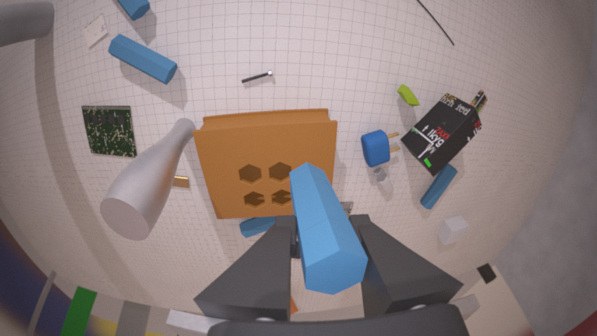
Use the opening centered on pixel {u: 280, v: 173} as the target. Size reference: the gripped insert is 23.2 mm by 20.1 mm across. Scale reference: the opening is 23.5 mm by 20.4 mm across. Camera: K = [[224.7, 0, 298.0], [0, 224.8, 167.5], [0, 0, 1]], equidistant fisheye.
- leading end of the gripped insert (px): (306, 180)
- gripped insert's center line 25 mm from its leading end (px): (313, 202)
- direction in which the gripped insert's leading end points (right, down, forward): [-0.10, -0.38, 0.92]
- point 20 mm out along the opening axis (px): (281, 186)
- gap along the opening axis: 64.4 mm
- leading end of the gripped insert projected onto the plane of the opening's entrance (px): (295, 134)
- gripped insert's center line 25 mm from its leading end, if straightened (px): (313, 209)

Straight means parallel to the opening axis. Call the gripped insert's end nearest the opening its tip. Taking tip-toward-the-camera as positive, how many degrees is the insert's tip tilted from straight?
-11 degrees

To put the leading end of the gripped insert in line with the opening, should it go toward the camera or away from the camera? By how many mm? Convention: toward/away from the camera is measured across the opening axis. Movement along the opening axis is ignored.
away, 36.0 mm

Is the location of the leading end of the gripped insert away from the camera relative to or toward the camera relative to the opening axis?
toward
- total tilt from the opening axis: 11°
